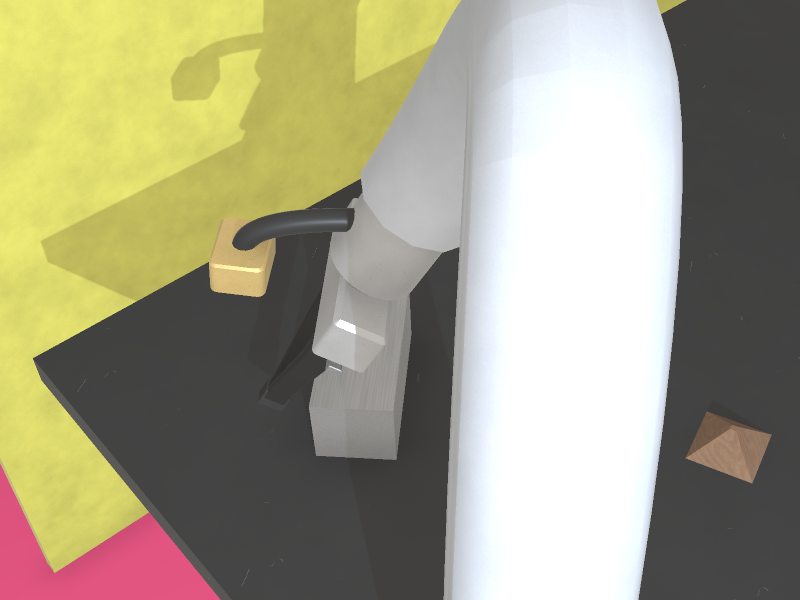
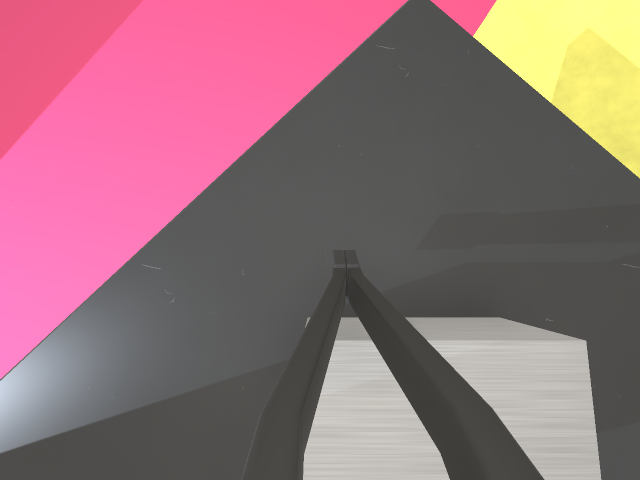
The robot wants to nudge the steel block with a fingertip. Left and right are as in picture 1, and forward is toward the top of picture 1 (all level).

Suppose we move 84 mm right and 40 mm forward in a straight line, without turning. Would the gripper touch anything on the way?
Yes.
